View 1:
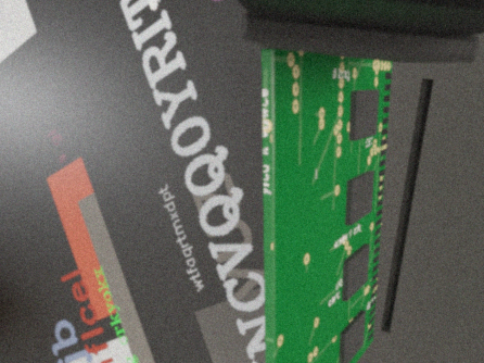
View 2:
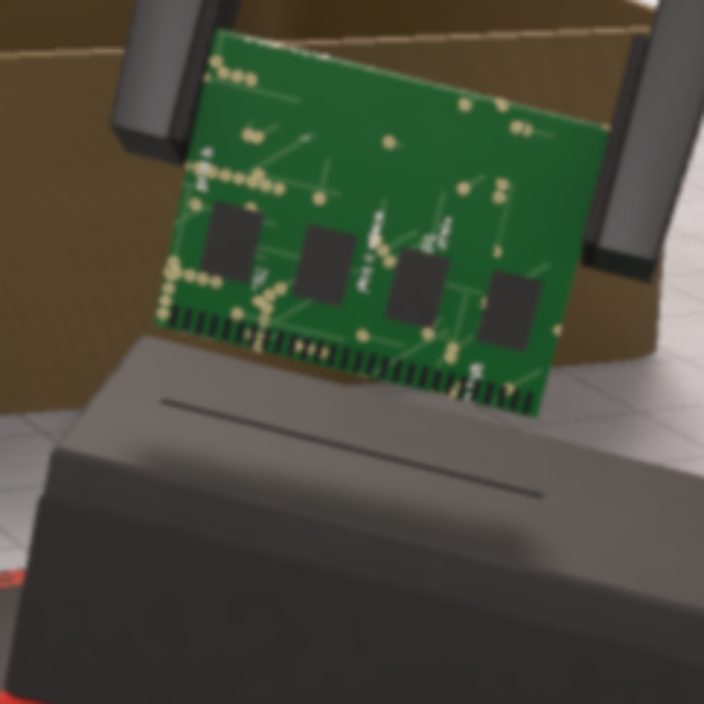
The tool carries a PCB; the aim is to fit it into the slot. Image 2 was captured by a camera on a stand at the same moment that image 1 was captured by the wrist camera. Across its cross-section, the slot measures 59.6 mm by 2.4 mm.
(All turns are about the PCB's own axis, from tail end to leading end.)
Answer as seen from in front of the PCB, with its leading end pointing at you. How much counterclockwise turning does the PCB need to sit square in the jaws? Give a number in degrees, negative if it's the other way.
4

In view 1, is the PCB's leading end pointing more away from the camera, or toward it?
away

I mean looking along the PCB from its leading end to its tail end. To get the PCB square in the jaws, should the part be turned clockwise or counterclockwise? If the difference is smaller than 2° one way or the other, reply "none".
counterclockwise

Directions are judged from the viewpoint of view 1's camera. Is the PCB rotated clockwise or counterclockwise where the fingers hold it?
counterclockwise
